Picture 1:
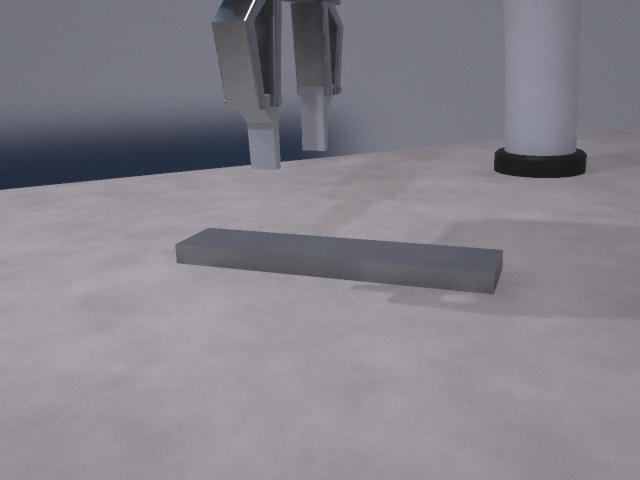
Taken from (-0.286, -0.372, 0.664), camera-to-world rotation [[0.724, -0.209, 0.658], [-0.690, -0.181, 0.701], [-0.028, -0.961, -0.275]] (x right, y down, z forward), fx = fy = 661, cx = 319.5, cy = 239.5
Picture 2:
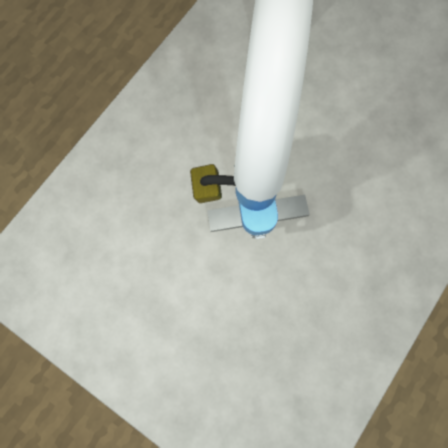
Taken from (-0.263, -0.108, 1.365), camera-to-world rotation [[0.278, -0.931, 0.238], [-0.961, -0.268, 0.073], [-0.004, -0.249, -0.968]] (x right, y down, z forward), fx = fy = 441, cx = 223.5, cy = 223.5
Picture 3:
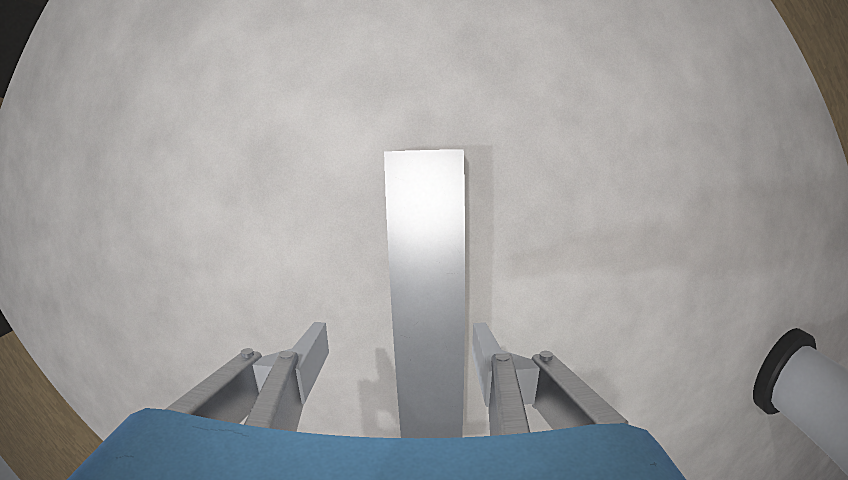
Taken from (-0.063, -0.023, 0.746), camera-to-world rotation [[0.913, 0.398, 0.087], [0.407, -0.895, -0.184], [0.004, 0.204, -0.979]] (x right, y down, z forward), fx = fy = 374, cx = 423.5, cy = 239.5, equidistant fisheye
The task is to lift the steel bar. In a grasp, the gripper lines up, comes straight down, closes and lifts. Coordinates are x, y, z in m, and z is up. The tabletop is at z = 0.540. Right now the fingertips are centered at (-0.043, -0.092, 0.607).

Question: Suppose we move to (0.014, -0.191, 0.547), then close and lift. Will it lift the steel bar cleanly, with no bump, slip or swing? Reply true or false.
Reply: false

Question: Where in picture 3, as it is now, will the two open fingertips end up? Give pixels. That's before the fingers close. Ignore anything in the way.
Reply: (381, 442) and (469, 441)

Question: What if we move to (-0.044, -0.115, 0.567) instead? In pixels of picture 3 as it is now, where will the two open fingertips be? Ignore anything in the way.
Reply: (328, 338) and (440, 339)

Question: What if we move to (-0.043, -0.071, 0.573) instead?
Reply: (357, 273) and (482, 272)

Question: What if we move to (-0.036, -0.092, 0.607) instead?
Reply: (341, 343) and (485, 343)

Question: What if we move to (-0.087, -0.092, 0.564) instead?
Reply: (272, 268) and (384, 269)

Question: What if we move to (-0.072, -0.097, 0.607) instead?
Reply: (261, 319) and (401, 324)

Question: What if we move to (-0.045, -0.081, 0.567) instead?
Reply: (347, 283) and (467, 283)
